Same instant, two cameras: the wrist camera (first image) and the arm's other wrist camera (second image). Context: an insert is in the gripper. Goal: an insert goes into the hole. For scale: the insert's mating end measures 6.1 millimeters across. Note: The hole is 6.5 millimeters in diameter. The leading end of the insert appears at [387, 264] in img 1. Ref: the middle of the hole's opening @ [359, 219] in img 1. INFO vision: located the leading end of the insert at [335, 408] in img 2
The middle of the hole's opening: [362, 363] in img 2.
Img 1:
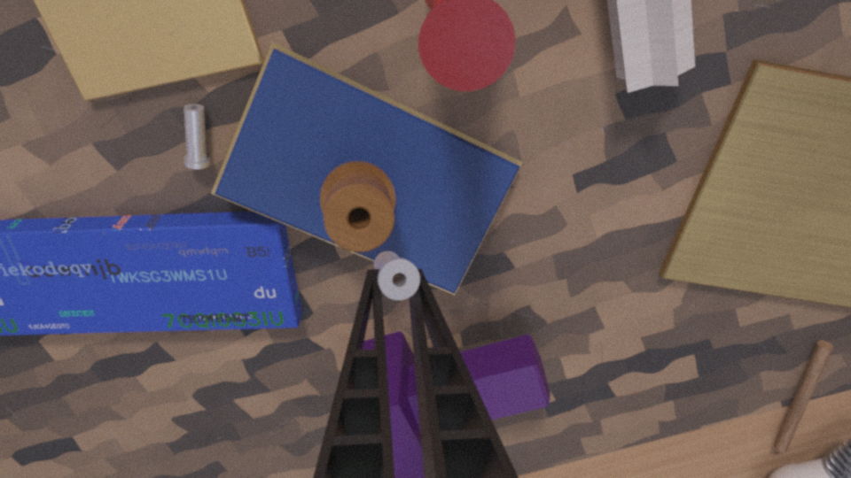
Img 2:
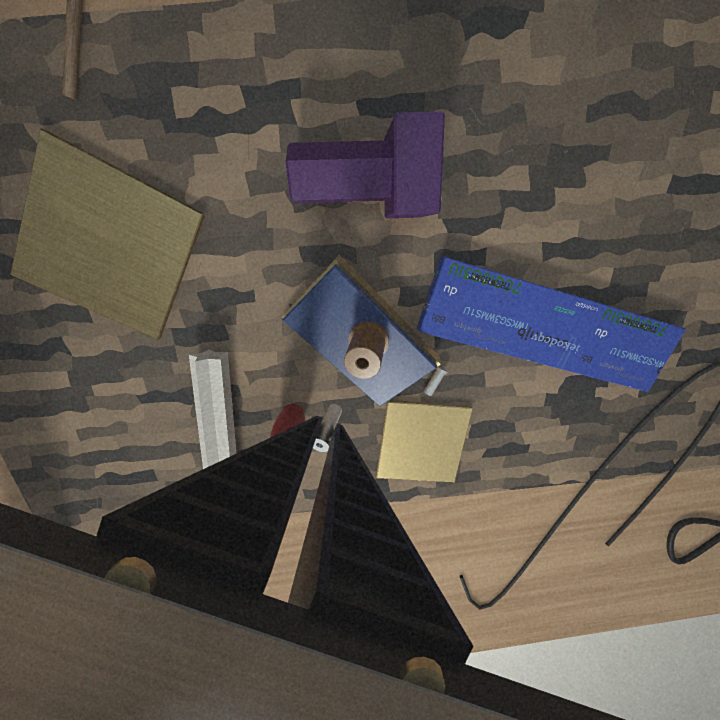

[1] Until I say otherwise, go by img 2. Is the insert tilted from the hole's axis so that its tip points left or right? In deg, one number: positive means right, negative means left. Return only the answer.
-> 4.4
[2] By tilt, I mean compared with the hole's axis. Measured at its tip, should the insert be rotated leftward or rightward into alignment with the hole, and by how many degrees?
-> Leftward, 4.4°
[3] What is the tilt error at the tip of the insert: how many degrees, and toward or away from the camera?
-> 9.5° toward the camera
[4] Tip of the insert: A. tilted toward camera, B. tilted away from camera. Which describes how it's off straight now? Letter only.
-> A
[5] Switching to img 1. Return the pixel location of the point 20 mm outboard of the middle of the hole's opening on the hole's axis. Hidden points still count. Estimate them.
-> [360, 239]
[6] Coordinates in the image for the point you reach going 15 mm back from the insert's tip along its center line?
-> [396, 275]
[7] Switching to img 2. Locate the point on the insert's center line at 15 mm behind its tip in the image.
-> [323, 435]
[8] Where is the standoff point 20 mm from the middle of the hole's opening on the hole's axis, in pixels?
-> [355, 385]
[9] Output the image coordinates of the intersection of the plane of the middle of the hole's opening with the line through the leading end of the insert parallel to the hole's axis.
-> [352, 359]
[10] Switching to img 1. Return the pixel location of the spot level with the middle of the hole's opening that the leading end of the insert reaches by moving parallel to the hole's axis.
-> [379, 218]
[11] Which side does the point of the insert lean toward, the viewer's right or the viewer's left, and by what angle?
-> The viewer's left, 3.8°
